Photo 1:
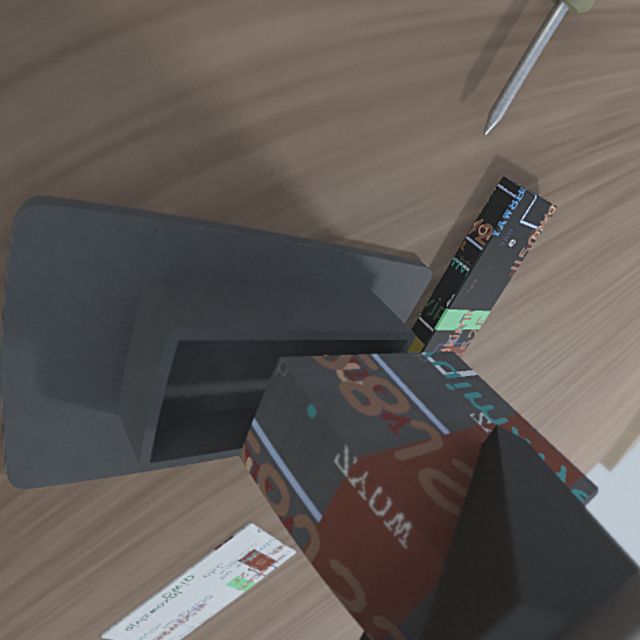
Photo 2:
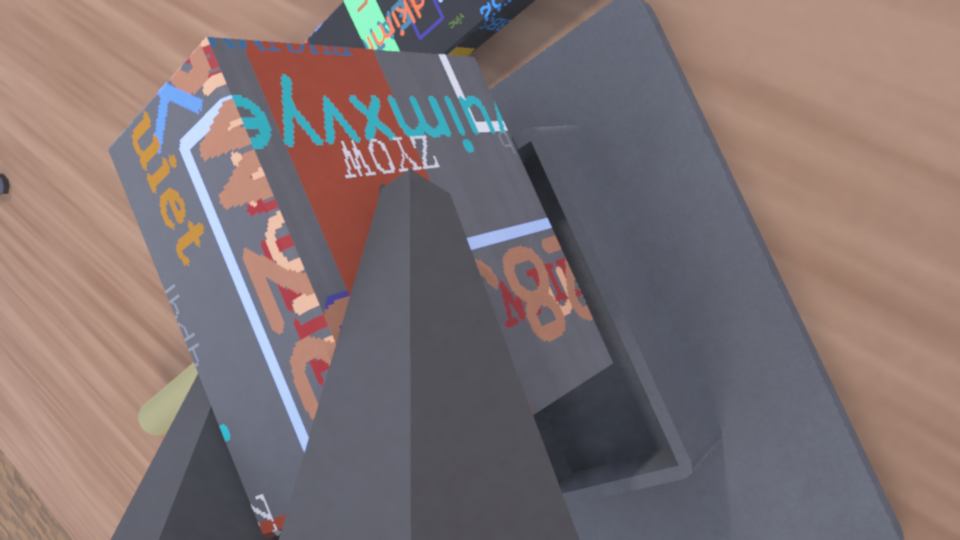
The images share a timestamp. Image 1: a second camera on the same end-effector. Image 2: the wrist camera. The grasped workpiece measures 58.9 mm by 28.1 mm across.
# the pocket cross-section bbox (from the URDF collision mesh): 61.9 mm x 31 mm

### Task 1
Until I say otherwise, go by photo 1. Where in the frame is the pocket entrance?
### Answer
[288, 395]
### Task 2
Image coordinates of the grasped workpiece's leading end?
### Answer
[355, 395]
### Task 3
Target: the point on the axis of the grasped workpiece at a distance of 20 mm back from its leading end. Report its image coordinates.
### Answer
[405, 453]
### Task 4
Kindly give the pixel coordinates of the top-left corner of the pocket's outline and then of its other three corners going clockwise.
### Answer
[178, 340], [408, 339], [357, 427], [149, 463]
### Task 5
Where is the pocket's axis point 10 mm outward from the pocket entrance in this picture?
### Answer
[311, 427]
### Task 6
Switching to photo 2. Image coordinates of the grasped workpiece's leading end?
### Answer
[487, 238]
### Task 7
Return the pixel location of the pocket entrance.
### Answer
[536, 328]
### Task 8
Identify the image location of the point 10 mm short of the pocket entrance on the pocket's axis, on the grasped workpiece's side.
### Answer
[507, 342]
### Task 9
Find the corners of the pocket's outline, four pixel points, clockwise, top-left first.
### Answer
[416, 213], [531, 140], [679, 465], [541, 498]
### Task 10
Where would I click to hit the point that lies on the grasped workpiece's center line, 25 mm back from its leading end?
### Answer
[398, 261]
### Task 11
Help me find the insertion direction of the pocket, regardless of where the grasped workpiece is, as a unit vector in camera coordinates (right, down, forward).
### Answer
[0.58, -0.18, 0.79]
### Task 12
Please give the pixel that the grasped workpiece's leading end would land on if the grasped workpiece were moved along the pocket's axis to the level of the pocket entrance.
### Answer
[495, 236]
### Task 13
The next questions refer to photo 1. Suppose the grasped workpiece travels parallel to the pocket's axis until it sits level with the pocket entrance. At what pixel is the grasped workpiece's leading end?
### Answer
[349, 389]
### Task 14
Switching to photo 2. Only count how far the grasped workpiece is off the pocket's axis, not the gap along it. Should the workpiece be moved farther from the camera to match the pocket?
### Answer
No
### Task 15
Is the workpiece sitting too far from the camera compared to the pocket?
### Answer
Yes
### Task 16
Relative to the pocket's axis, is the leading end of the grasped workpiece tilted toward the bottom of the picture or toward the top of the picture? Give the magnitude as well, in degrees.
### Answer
0°
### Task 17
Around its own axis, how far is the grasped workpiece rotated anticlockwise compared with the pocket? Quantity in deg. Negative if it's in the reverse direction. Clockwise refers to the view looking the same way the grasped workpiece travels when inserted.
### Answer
0
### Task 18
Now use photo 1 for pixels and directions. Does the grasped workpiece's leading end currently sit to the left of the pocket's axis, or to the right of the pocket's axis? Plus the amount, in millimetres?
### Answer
12.4 mm right
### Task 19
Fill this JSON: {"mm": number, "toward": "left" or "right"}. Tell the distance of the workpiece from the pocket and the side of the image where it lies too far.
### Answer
{"mm": 12.4, "toward": "right"}
